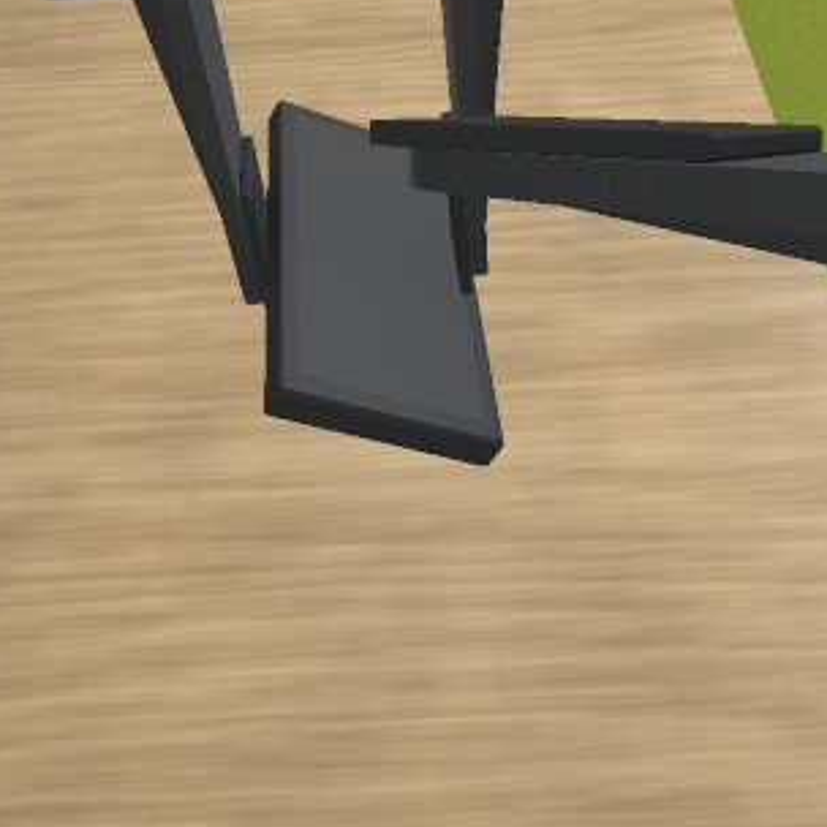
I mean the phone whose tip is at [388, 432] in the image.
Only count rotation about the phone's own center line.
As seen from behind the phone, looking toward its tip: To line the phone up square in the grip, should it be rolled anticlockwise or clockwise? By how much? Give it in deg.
Clockwise, 31.0 deg
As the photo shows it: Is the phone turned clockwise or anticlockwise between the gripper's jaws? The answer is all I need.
Clockwise
